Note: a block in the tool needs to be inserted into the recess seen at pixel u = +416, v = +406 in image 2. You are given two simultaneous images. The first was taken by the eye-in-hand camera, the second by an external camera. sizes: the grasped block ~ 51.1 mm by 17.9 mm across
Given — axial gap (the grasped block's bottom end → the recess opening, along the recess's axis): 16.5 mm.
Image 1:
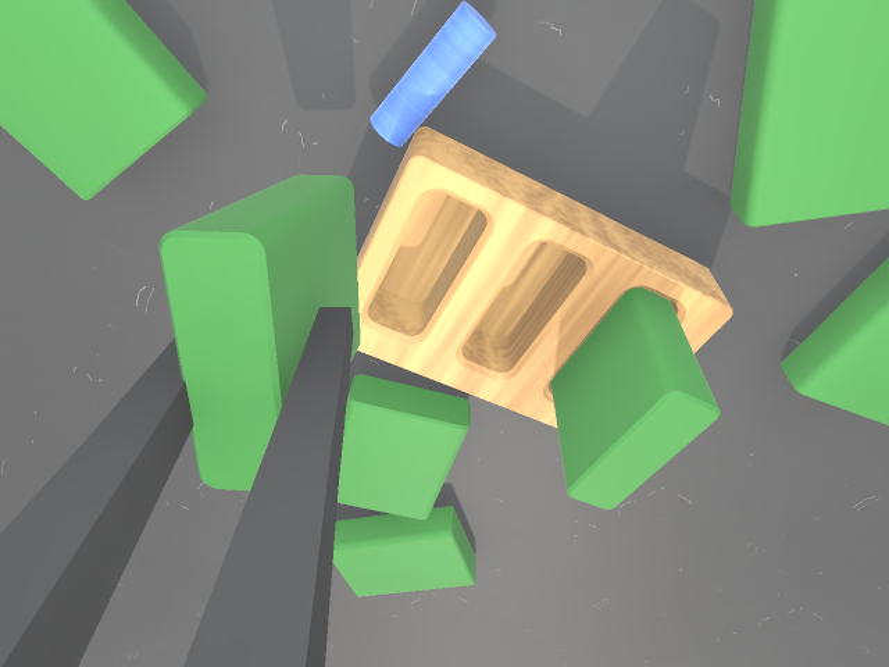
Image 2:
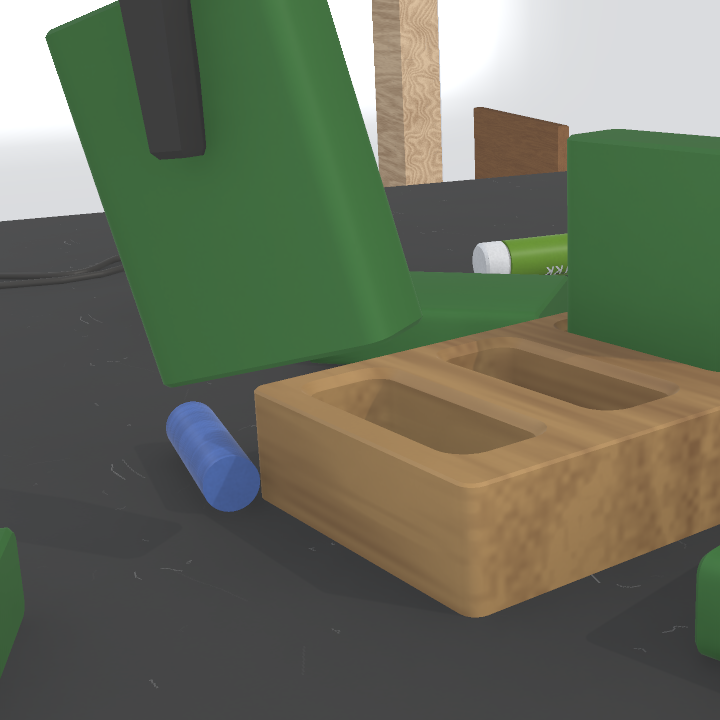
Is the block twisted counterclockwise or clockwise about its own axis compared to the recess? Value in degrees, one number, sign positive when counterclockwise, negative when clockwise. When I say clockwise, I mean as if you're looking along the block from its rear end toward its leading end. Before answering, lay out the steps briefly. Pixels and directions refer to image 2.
Across its leading end, its midline runs from [189, 376] to [403, 332]
Matched to the recess, that would run from [231, 357] to [360, 353]
So it's rolled about 26° counterclockwise
Answer: 26
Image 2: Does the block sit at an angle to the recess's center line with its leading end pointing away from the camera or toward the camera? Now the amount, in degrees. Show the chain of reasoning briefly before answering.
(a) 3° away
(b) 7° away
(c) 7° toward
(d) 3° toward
If it were straight, the block would be seen about 74° from end-on
It's seen about 81° from end-on
Its rear end leans 81 - 74 = 7° away from the camera, so its leading end points toward the camera
Answer: c
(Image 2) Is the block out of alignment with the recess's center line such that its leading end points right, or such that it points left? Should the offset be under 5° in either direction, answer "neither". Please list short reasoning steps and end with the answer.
Leading end at [290, 355]
50 mm back along its center line: [204, 88]
If it were straight, that would be at [271, 76]
The difference has a component of 70.7 px left
At about 5.75 px/mm, that's 70.7 / 5.75 = 12.3 mm
Its rear end leans asin(12.3 / 50) = 14° that way, so its leading end points right
Answer: Right
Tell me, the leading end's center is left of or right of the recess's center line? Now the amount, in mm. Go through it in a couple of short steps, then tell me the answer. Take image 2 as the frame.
Leading end at [290, 355], recess at [416, 406]
Gap along the axis ≈ 16.5 mm
Pushed straight in, it lands at [296, 440]
Its miss has a component of 121.9 px left
Scale that way ≈ 5.19 px/mm
Offset = 121.9 / 5.19 = 23.5 mm
Answer: Left, 23.5 mm
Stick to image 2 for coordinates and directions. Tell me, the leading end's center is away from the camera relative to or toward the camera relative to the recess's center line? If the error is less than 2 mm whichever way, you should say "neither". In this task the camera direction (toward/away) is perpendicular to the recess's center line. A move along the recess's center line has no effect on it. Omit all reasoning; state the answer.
Toward
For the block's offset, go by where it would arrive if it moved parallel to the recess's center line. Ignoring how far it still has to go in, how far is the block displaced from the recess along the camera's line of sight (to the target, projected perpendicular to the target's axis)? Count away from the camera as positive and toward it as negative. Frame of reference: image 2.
-16.2 mm
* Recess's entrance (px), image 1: [423, 273]
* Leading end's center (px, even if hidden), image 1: [326, 267]
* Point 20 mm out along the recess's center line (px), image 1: [418, 310]
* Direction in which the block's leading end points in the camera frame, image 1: [0.07, -0.39, 0.92]
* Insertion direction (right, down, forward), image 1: [0.04, -0.62, 0.79]
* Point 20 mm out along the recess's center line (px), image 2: [412, 308]
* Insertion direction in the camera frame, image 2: [0.05, 0.96, 0.28]
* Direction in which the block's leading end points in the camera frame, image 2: [0.29, 0.94, 0.17]
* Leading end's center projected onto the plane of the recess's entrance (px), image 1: [337, 238]
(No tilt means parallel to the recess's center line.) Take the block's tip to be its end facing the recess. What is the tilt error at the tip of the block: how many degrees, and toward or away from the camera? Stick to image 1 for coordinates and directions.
14° away from the camera
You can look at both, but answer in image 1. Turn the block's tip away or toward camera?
toward
